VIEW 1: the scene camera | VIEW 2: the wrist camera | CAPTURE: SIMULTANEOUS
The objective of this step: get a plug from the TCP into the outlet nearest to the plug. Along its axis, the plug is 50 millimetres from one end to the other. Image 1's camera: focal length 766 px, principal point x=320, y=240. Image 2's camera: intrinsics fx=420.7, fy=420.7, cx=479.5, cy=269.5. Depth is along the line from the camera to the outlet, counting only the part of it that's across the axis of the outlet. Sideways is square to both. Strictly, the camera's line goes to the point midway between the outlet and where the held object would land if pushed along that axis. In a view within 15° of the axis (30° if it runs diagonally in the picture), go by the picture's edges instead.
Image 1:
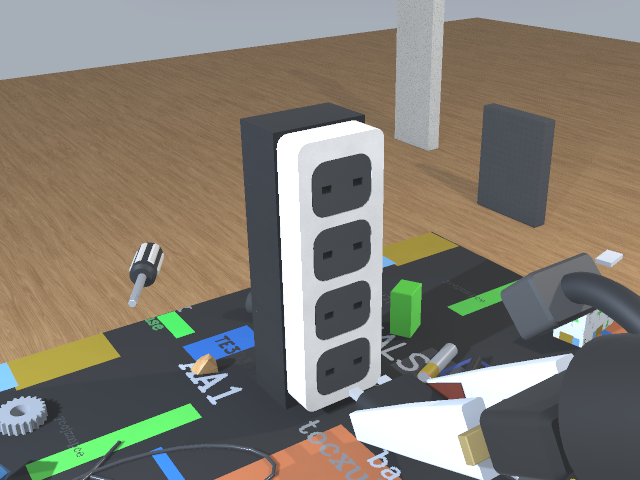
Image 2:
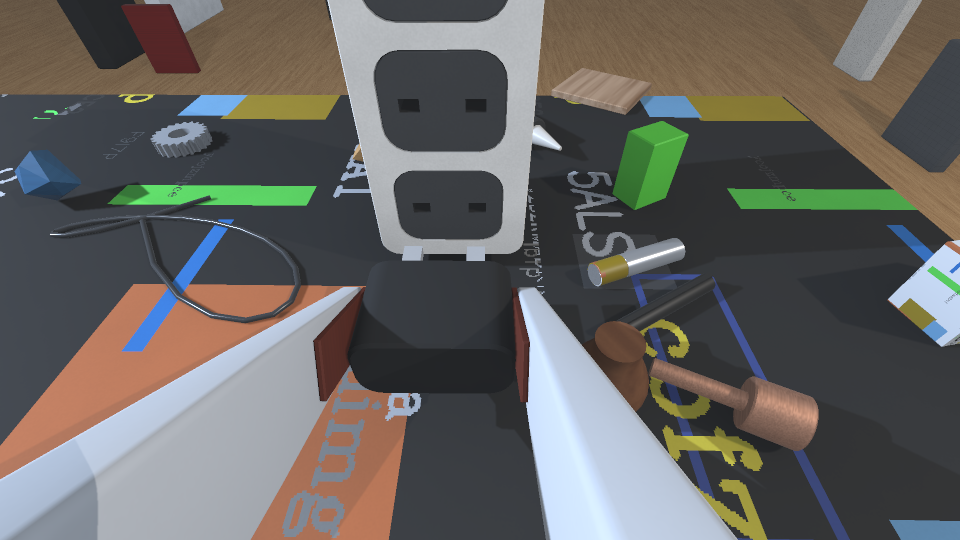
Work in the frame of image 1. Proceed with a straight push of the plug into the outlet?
Yes. It's lined up and straight, so push it straight in.
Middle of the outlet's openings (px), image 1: x=344, y=366
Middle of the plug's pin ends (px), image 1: x=367, y=384
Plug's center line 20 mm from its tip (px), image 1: x=387, y=400
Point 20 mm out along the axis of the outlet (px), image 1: x=362, y=381
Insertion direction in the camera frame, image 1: [-0.56, -0.33, 0.76]
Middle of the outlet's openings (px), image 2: x=449, y=207
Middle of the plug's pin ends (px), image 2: x=445, y=249
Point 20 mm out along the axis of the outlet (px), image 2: x=446, y=240
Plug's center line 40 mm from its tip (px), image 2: x=435, y=342
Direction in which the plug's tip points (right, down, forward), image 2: [0.01, -0.71, 0.71]
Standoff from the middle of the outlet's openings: 25 mm
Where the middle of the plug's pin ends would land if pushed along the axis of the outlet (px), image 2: x=449, y=207
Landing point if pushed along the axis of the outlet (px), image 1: x=344, y=366

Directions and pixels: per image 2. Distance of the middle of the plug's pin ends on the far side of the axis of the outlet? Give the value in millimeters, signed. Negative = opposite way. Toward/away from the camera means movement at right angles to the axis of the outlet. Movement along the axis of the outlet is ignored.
0

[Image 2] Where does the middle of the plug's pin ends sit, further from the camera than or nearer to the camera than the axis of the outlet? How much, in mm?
0 mm
